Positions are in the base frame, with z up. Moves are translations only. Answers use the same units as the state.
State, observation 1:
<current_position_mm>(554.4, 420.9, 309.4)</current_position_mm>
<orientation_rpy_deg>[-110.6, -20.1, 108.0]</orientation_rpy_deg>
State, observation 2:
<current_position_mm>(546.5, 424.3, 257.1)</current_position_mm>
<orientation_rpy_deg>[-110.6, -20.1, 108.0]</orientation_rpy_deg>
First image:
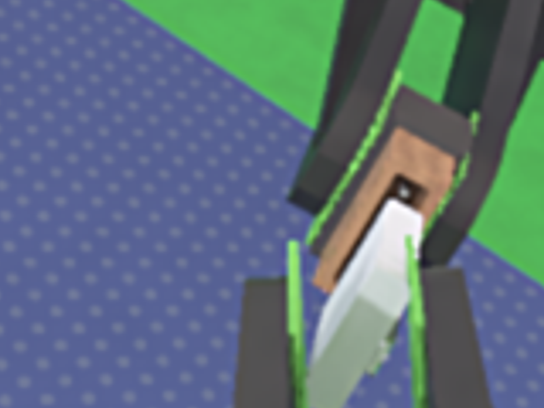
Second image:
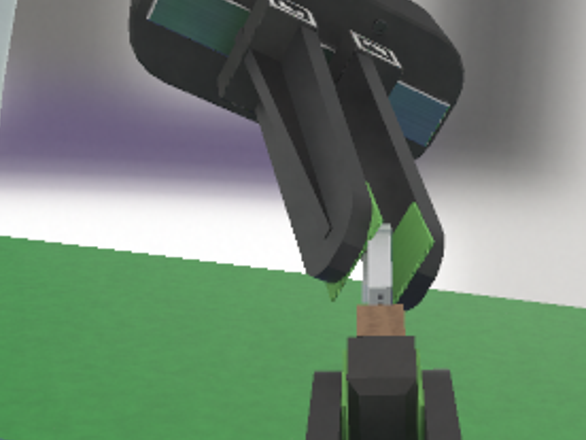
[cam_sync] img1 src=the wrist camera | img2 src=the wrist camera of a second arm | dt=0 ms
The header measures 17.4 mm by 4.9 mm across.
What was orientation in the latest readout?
[-110.6, -20.1, 108.0]
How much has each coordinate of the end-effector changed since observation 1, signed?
(-7.9, 3.4, -52.3)
